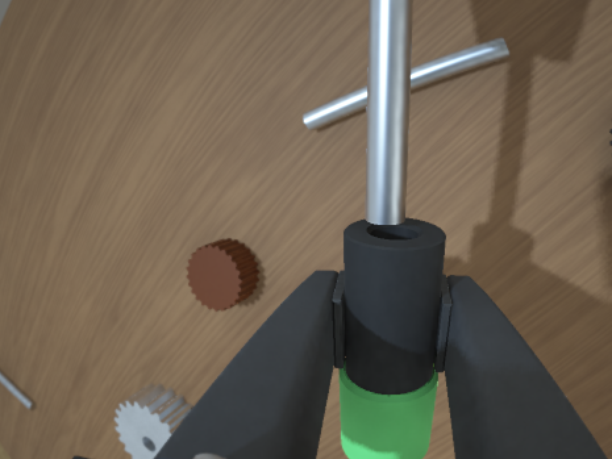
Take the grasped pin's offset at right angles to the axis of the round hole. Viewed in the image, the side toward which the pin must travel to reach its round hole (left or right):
Right

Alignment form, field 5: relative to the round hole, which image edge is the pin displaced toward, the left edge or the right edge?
Left edge

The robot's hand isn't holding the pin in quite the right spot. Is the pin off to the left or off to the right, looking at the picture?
It's off to the left.
